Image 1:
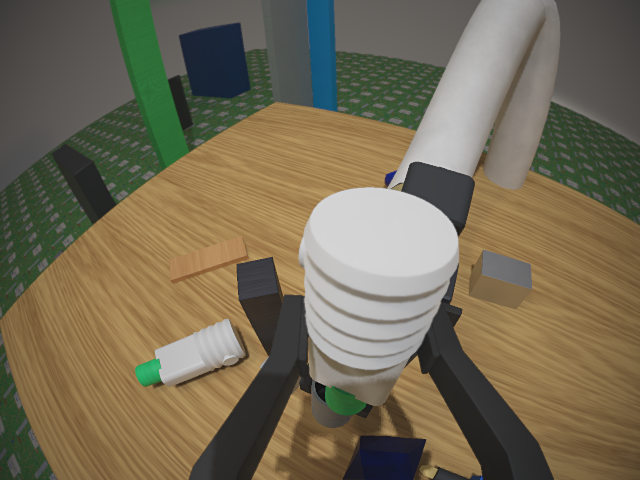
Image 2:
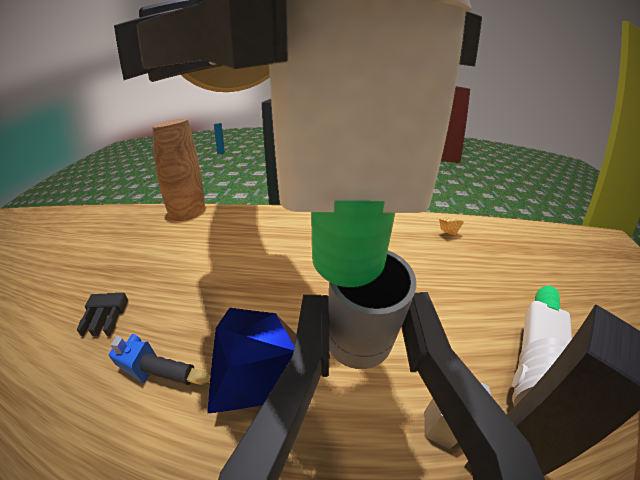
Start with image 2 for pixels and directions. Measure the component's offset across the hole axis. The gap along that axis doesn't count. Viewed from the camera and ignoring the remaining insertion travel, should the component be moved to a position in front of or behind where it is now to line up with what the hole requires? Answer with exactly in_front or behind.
in_front
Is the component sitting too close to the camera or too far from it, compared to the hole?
Too far
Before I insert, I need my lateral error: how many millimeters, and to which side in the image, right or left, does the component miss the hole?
7.8 mm, left
